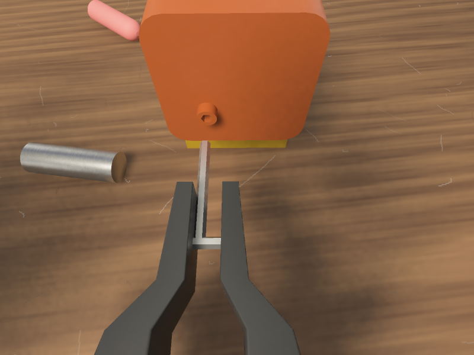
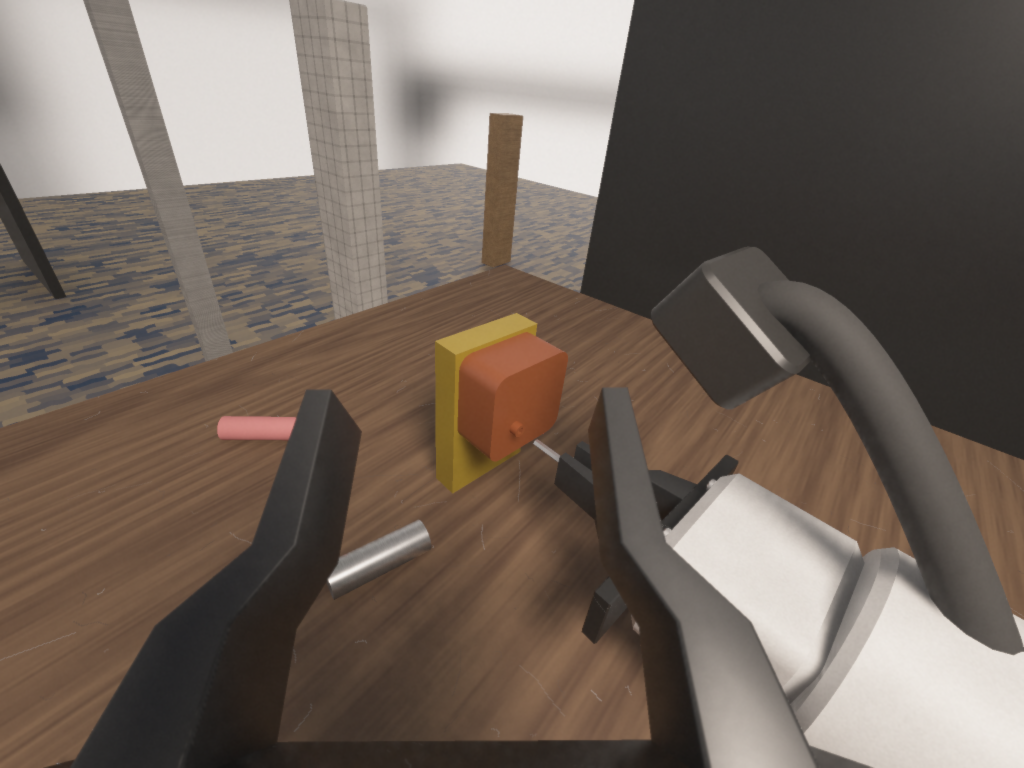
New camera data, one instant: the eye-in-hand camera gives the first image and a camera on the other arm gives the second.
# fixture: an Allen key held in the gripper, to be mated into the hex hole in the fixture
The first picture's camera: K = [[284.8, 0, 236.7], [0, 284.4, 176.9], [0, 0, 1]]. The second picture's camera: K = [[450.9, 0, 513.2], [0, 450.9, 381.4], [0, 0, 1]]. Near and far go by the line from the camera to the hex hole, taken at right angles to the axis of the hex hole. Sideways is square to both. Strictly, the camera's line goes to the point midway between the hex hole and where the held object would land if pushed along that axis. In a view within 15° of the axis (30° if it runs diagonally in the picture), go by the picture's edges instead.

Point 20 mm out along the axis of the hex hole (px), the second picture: x=552, y=454
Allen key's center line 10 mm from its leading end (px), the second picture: x=551, y=453
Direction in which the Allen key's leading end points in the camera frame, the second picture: [-0.70, -0.46, 0.55]
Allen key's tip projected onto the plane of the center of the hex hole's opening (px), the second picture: x=520, y=431
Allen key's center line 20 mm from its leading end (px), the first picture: x=201, y=202
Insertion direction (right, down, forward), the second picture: [-0.70, -0.45, 0.56]
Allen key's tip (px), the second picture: x=535, y=441
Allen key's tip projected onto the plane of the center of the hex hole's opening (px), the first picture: x=206, y=118
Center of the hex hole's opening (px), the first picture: x=206, y=118
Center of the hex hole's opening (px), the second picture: x=520, y=431
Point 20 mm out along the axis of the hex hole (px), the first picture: x=203, y=171

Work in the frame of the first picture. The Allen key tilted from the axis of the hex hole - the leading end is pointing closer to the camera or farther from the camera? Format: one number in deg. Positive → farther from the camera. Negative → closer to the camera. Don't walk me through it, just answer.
0
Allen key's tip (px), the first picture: x=205, y=142

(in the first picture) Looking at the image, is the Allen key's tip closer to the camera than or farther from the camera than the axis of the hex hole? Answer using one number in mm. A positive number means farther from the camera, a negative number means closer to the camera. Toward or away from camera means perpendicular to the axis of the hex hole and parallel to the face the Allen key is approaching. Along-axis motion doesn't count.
-0.1

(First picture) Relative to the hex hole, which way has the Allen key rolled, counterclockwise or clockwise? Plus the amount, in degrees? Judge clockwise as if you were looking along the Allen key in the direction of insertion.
Can't tell exactly from this view: somewhere between 11° clockwise and 24° counterclockwise. I'd look again from closer, or from another side.
